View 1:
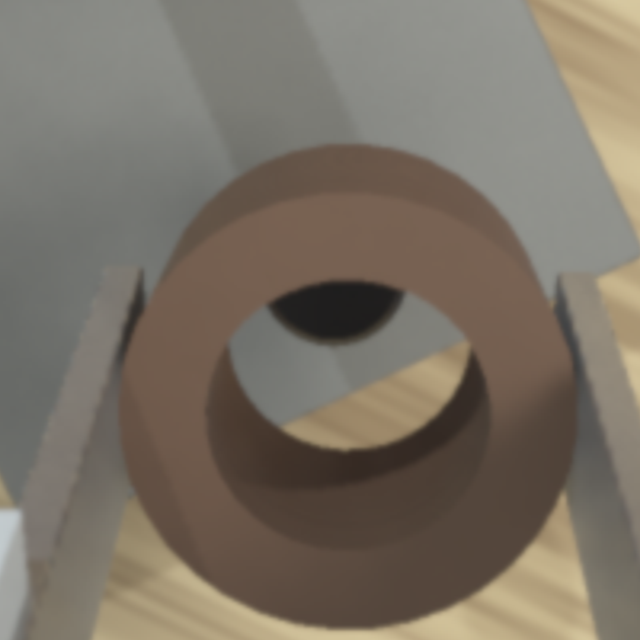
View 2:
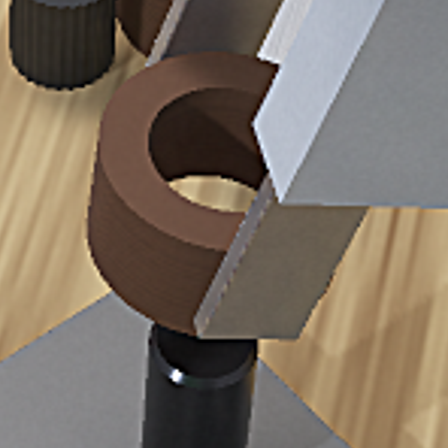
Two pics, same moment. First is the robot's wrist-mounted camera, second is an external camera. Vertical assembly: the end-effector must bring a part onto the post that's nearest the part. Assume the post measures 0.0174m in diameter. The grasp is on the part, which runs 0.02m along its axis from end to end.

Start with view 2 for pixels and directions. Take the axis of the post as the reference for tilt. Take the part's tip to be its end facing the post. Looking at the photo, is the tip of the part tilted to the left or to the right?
To the left.
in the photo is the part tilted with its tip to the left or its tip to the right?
left
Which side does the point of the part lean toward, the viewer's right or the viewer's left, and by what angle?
The viewer's left, 4°
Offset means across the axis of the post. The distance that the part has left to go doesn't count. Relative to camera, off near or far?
Far
